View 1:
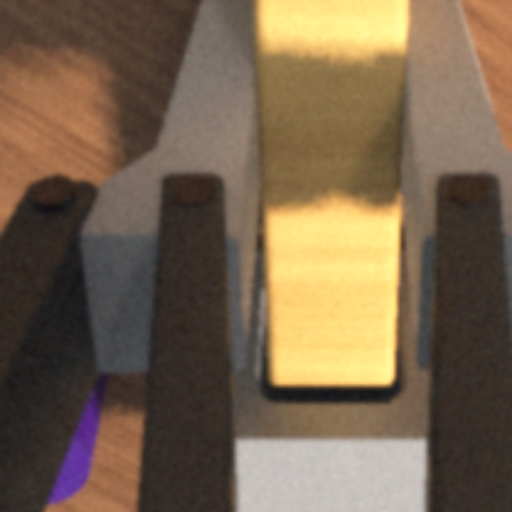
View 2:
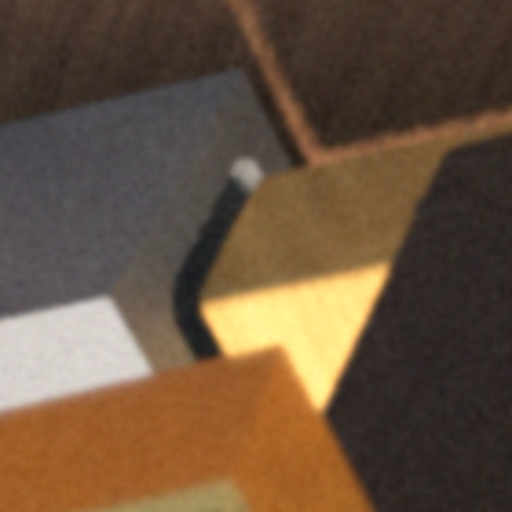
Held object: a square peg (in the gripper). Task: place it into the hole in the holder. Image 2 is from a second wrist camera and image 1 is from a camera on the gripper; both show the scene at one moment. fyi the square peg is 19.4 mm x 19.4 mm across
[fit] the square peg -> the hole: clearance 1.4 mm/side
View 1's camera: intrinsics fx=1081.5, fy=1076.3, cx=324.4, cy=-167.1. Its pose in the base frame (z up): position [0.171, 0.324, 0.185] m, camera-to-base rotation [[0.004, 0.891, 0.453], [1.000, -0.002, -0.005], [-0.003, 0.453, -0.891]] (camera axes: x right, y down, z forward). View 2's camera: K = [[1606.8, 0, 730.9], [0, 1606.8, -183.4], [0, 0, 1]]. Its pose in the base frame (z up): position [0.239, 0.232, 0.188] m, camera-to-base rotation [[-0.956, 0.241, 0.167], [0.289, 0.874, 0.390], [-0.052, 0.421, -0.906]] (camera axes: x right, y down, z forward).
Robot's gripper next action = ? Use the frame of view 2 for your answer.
It's lined up and straight, so guide it straight in.
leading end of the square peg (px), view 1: (330, 330)
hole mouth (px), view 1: (331, 337)
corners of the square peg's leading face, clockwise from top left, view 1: (273, 281), (388, 281), (394, 385), (267, 385)
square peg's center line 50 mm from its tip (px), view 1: (330, 88)
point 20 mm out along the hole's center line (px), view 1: (330, 249)
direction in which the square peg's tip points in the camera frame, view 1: [0.00, 0.89, 0.45]
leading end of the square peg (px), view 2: (271, 306)
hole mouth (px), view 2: (255, 309)
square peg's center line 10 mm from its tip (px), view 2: (363, 287)
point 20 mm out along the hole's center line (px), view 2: (440, 270)
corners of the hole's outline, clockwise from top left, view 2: (246, 154), (329, 314), (265, 475), (168, 302)
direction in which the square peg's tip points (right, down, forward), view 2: [-0.96, 0.24, 0.17]
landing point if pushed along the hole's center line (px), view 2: (255, 310)
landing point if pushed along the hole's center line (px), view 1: (330, 338)
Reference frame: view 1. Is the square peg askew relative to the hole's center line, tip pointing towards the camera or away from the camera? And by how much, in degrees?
0.0 degrees
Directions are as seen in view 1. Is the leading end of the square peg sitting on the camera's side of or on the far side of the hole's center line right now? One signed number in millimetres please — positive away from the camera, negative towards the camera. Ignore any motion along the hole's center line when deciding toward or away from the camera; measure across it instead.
-0.2
